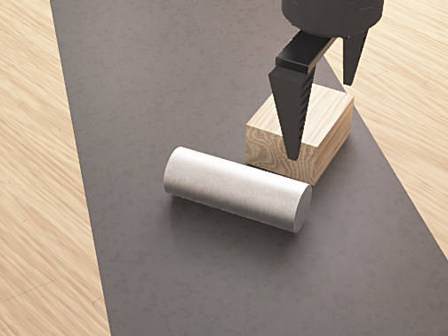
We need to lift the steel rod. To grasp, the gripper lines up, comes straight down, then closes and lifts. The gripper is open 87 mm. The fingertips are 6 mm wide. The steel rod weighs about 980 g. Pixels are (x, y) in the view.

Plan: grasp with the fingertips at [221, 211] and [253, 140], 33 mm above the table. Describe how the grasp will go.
It slips out of the fingers as they lift.
